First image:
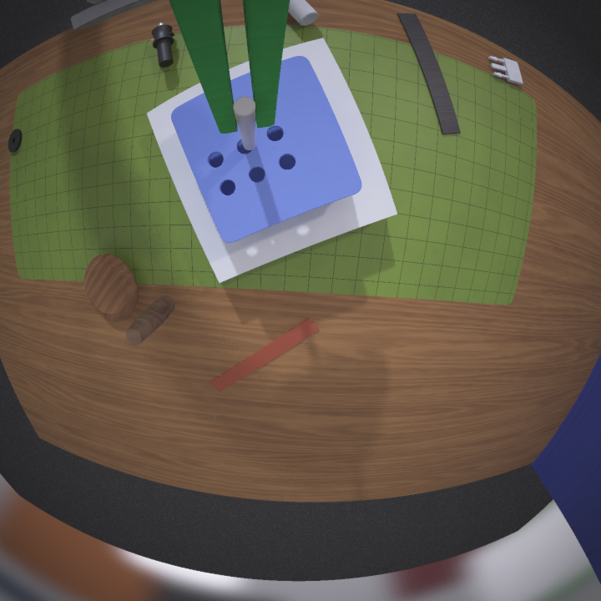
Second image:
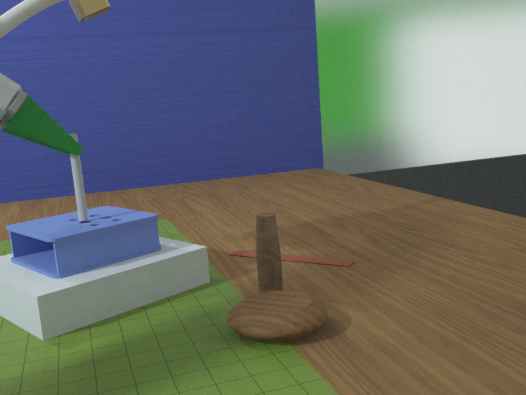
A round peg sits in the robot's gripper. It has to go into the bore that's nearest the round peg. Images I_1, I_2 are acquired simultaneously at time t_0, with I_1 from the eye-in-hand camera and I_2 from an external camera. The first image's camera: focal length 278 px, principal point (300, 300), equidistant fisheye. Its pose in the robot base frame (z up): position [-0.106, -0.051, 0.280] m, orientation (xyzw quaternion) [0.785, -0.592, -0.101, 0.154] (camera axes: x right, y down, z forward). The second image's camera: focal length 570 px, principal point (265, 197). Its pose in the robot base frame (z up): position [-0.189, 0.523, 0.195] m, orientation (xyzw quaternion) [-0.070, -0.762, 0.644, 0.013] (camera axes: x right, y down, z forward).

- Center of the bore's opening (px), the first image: (244, 146)
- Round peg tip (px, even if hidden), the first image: (249, 144)
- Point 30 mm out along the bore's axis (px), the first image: (235, 137)
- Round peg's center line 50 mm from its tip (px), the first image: (246, 125)
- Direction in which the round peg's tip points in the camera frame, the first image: [-0.15, -0.36, 0.92]
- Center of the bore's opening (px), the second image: (85, 222)
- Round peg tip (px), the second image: (83, 220)
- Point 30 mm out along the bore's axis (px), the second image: (81, 190)
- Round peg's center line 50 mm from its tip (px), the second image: (76, 167)
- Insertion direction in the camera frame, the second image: [0.07, 0.98, 0.17]
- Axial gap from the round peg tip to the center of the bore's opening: 0.06 cm
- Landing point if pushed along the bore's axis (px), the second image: (83, 221)
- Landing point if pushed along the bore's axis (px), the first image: (249, 144)
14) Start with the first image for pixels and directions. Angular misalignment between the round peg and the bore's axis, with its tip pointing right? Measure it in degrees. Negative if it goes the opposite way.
-7
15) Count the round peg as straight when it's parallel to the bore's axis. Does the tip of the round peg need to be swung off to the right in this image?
Yes.
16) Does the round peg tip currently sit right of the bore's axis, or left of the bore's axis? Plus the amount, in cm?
Right, 0.33 cm
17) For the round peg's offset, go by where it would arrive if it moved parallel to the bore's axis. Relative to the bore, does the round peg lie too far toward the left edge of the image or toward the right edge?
It lies too far toward the right edge.
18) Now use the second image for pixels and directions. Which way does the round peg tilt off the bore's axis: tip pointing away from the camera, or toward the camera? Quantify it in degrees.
Toward, 7 deg
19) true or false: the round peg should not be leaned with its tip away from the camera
false
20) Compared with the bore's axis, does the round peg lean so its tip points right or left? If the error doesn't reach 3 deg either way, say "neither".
neither
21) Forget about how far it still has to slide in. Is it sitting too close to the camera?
No
